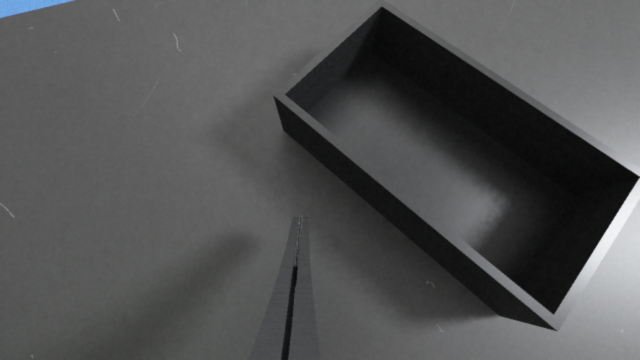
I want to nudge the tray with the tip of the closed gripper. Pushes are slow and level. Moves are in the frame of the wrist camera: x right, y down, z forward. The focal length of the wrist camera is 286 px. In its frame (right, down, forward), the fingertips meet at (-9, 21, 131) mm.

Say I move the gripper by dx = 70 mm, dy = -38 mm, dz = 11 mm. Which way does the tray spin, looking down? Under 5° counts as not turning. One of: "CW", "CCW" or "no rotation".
no rotation
